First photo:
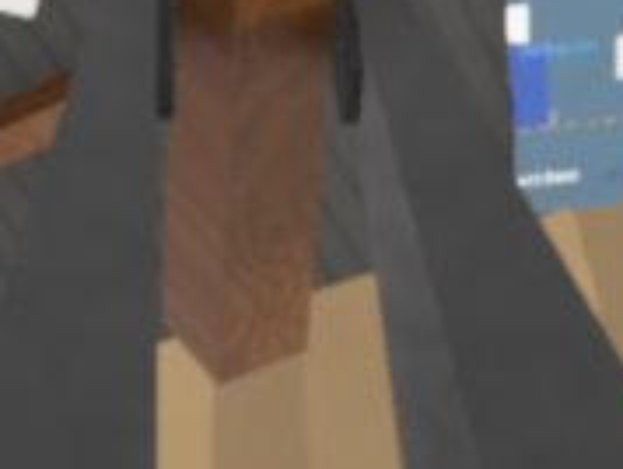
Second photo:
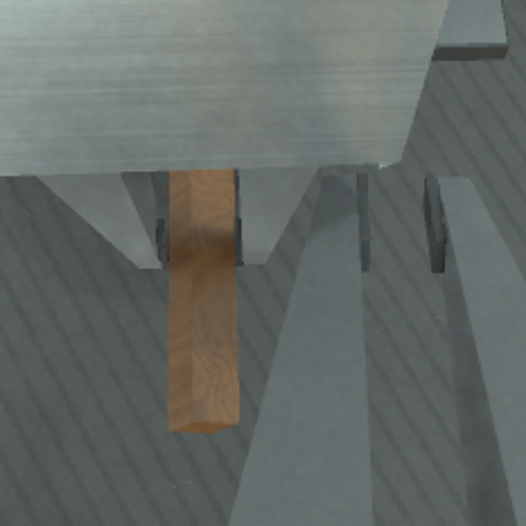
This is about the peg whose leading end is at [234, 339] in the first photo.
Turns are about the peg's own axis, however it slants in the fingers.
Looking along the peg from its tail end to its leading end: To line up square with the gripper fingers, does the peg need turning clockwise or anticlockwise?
clockwise

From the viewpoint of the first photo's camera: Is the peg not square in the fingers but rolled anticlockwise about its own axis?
yes

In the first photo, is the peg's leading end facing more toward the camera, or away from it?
away

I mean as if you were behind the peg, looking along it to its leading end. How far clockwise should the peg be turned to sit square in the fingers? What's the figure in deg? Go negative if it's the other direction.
30

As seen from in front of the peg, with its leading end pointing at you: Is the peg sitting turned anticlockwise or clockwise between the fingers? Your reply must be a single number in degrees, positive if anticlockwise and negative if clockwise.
-30
